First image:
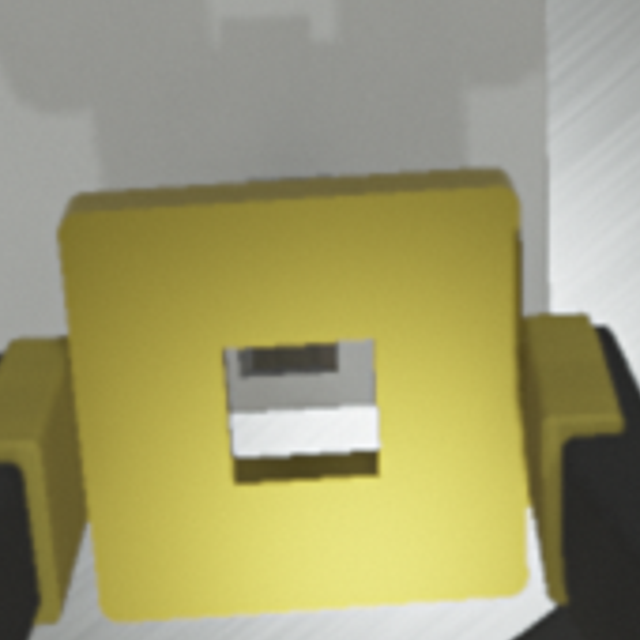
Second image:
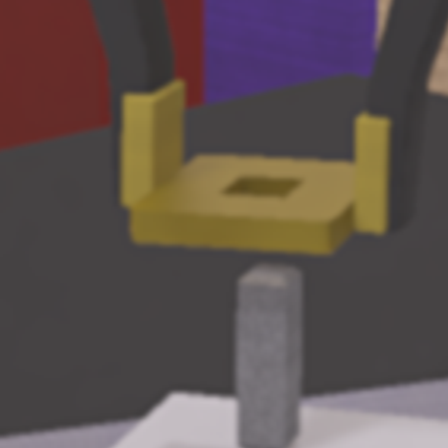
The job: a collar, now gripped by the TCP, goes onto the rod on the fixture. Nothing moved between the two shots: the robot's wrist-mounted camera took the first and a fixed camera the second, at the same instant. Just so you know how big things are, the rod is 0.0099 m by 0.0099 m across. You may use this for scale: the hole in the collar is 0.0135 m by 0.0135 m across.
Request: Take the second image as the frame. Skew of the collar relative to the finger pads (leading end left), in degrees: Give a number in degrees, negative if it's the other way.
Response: -2
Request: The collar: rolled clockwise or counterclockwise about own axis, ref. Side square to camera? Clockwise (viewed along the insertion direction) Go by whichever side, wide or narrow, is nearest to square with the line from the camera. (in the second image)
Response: clockwise
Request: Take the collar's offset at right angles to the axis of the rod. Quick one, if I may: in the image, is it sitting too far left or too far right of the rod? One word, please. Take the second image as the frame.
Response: left
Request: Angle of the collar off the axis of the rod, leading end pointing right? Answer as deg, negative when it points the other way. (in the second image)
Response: 2
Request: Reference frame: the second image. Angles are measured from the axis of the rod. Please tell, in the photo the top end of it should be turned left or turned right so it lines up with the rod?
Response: right
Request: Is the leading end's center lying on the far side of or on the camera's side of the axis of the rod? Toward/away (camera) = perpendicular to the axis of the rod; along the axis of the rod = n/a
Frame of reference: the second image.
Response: far side
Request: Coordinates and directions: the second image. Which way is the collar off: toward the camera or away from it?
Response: Away from the camera, 1 mm.
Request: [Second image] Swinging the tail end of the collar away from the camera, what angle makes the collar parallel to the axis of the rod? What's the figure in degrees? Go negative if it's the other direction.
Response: 1
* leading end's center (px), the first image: [301, 385]
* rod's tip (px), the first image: [285, 335]
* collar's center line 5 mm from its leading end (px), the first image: [302, 406]
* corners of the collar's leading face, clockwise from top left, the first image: [62, 192], [512, 164], [522, 564], [107, 590]
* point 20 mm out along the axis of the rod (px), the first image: [279, 422]
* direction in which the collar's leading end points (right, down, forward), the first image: [-0.03, -0.34, 0.94]
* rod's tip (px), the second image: [270, 270]
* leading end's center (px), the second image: [263, 218]
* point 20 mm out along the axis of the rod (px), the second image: [270, 171]
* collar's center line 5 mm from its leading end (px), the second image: [262, 194]
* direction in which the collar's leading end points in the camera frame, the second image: [-0.01, 0.97, 0.24]
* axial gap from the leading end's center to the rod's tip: 10 mm
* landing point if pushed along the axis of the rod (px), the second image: [263, 267]
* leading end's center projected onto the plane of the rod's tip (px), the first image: [303, 343]
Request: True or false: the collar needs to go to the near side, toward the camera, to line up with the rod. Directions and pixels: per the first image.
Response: True
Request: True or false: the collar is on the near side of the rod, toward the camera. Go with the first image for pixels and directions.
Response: False
